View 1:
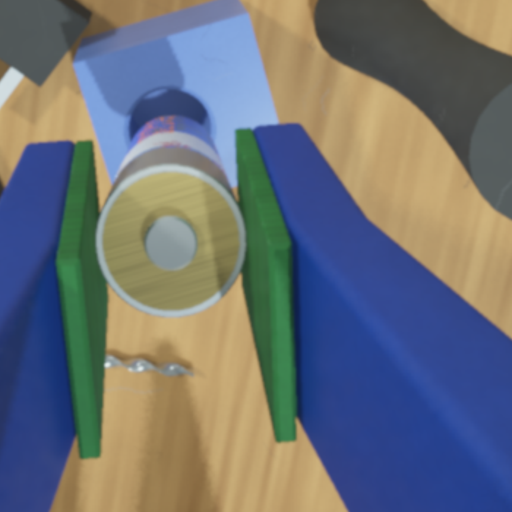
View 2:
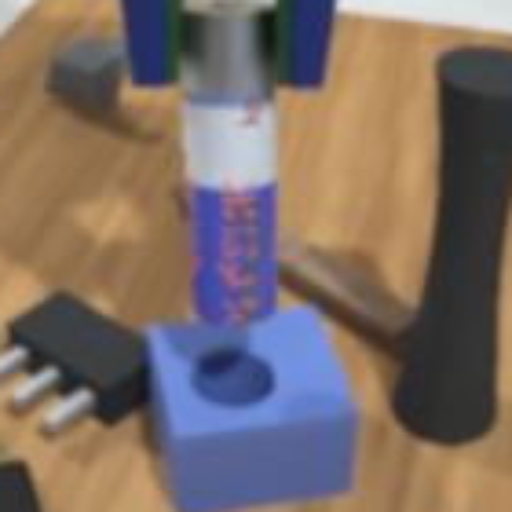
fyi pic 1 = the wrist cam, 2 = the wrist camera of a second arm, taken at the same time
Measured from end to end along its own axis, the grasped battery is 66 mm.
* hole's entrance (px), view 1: (170, 130)
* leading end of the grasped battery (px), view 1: (172, 160)
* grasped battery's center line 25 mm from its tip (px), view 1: (172, 182)
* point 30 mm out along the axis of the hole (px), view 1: (175, 184)
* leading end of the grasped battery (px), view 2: (234, 308)
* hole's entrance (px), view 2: (234, 375)
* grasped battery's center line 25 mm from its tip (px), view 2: (232, 197)
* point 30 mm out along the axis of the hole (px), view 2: (234, 265)
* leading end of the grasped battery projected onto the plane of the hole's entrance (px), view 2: (234, 375)
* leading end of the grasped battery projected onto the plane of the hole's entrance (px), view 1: (170, 129)
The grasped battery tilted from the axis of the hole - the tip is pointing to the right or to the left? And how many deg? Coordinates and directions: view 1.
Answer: 1.0° right
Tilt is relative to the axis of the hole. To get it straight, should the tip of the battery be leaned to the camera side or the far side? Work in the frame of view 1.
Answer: Lean it 13.3° to the camera side.
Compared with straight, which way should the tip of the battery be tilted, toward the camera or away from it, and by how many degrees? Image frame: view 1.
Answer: Toward the camera, 13.3°
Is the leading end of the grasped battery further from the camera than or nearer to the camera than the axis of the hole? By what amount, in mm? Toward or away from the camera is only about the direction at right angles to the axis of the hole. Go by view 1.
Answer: 0.2 mm nearer
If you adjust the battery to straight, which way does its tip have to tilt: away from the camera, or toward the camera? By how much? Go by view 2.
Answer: Away from the camera, 13.3 degrees
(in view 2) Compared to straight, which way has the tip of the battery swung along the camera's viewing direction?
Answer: Toward the camera
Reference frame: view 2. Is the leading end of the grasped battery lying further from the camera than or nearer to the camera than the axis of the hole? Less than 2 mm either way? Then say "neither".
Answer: neither
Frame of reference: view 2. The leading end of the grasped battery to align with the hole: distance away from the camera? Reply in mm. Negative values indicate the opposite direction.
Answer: -0.2
